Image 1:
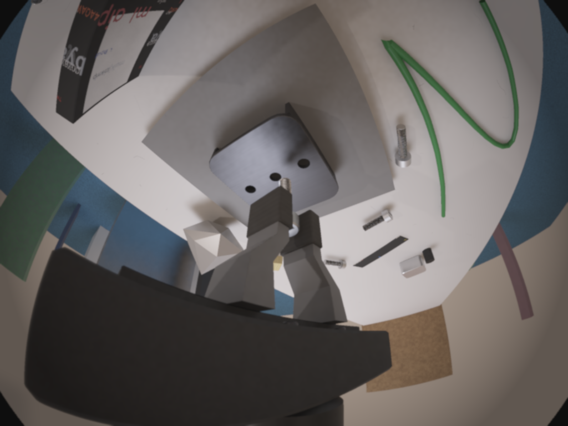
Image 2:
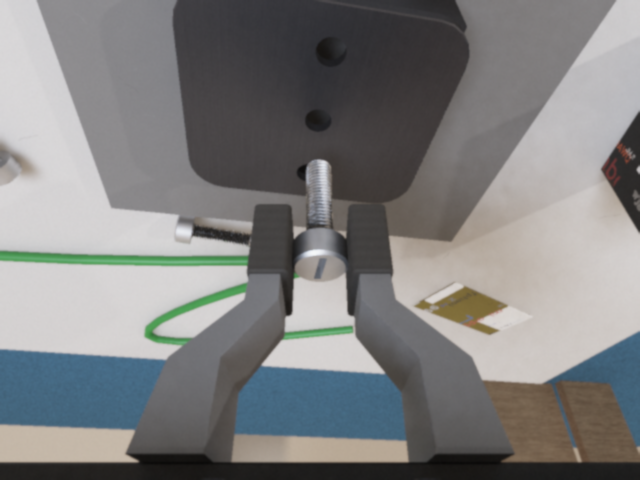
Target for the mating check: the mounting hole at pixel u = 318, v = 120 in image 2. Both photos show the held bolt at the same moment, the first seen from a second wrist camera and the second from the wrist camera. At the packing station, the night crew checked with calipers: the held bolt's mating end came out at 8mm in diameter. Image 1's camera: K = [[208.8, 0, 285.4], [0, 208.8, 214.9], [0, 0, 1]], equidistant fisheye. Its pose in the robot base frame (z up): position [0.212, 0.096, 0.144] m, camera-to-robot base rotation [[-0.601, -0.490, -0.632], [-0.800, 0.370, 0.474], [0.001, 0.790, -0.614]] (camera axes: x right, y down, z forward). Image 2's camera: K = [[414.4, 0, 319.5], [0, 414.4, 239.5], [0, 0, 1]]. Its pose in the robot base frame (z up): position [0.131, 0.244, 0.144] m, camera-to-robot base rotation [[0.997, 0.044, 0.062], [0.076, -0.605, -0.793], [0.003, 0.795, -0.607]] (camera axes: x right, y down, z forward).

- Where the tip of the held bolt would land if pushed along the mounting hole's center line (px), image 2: (318, 144)
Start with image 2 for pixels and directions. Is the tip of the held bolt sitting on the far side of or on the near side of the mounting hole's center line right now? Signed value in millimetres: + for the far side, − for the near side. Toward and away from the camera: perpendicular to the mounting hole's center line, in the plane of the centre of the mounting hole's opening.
9
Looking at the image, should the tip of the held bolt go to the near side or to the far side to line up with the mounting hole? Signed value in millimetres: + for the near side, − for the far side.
9
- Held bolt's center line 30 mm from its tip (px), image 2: (319, 243)
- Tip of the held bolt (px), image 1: (285, 181)
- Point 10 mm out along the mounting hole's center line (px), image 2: (318, 141)
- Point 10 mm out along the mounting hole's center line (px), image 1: (274, 186)
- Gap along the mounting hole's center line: 12 mm
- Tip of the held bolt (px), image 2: (318, 168)
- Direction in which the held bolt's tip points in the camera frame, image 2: [-0.01, -0.80, 0.60]
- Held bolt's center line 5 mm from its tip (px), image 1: (285, 187)
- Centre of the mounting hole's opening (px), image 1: (275, 177)
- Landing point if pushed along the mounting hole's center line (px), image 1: (285, 170)
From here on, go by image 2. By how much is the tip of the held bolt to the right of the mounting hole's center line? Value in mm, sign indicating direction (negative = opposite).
0
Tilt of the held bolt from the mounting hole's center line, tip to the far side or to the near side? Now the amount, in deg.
Near side, 1°
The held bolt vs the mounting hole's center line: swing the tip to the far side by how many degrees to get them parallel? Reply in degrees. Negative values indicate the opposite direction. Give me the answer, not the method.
1
